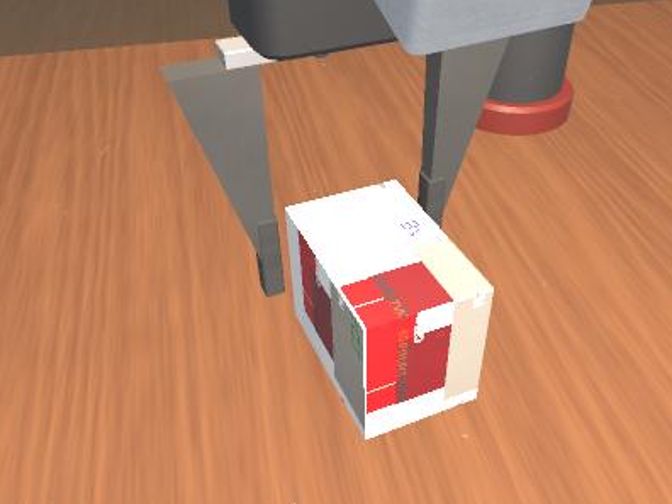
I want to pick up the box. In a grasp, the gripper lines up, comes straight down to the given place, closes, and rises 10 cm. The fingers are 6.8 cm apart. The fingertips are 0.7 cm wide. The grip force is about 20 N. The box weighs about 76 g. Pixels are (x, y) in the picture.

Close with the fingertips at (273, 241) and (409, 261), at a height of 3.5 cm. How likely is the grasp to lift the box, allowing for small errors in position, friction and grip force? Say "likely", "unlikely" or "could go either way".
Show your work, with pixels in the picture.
Way in: a finger hits the box at (416, 203).
Answer: unlikely
